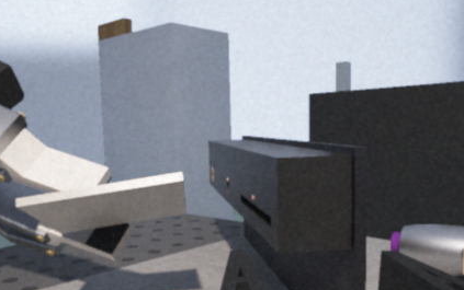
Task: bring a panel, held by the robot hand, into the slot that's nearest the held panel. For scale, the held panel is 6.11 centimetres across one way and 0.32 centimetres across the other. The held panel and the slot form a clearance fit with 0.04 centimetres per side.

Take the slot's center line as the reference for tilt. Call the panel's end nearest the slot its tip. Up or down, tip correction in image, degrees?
Down 6°
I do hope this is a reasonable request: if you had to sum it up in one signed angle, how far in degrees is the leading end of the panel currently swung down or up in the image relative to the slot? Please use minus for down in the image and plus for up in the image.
+6°
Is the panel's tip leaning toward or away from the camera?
It's leaning toward the camera.
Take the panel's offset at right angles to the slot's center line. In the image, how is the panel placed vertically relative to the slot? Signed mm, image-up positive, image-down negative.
+7 mm
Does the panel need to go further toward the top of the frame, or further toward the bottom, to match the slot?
Further toward the bottom
